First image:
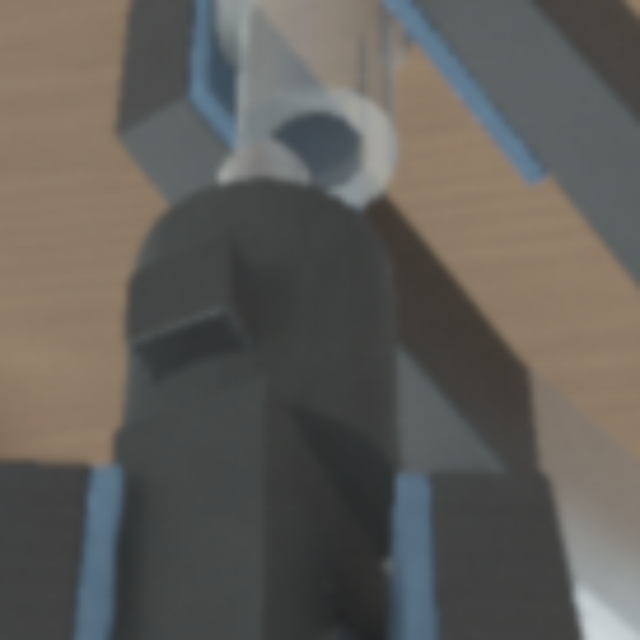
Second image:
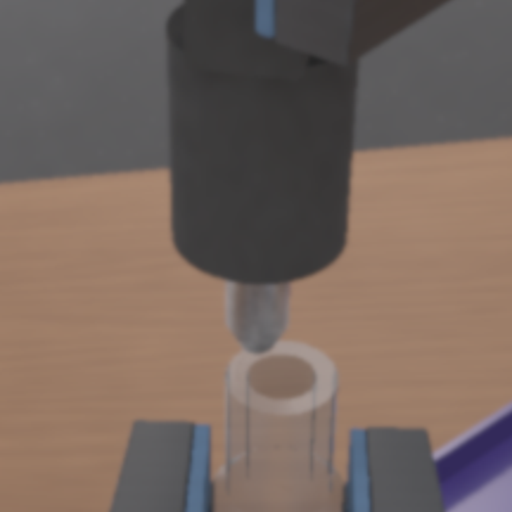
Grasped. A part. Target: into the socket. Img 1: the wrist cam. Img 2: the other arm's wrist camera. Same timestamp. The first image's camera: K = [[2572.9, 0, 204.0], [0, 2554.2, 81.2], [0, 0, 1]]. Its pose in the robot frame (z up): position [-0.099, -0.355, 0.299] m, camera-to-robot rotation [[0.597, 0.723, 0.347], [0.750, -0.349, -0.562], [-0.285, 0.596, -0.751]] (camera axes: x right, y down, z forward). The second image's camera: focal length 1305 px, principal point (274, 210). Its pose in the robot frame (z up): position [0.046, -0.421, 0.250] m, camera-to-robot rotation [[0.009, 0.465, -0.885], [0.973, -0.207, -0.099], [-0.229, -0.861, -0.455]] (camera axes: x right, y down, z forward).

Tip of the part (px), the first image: (264, 159)
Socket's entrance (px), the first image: (317, 151)
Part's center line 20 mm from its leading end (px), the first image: (261, 392)
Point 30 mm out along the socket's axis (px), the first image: (319, 520)
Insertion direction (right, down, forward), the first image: [0.03, -0.56, 0.83]
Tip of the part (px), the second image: (257, 343)
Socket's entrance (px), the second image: (281, 376)
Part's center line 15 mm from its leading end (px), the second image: (260, 189)
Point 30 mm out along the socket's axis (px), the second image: (290, 41)
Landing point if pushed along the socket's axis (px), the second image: (257, 358)
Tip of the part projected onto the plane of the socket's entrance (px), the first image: (264, 142)

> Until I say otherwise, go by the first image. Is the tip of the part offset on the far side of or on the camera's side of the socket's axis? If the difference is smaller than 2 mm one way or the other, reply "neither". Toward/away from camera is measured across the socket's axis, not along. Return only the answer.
neither

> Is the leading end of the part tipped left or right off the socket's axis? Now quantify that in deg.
0°

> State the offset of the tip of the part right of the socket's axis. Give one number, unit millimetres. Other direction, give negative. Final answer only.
-3.0

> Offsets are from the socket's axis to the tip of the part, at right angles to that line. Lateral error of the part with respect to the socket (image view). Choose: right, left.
Left

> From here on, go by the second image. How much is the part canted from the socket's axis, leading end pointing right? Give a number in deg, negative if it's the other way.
0

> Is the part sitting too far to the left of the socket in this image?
Yes
